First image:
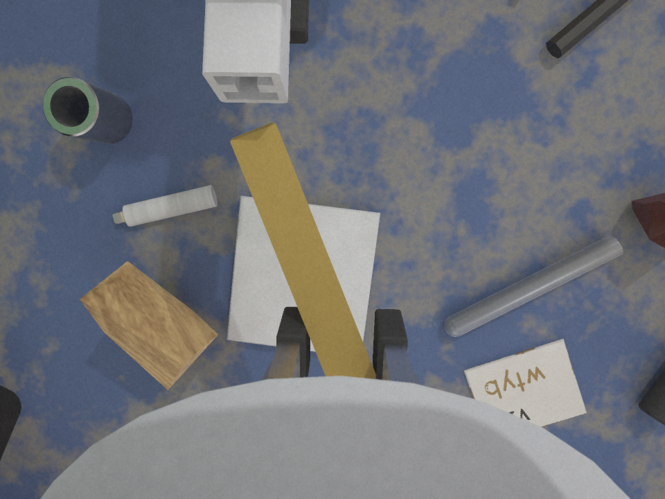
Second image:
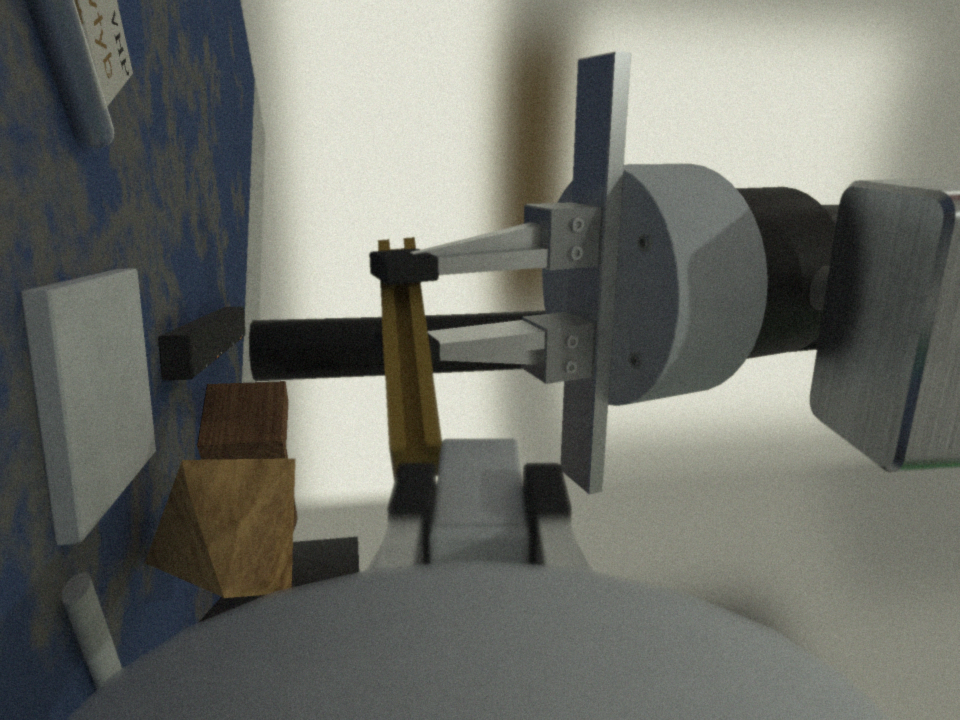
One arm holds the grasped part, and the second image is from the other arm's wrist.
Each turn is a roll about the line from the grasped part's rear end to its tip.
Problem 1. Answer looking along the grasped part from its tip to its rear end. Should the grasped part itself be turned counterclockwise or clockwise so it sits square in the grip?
clockwise
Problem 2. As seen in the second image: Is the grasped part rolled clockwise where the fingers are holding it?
no
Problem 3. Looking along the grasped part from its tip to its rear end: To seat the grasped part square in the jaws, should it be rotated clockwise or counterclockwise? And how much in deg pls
clockwise, 4°
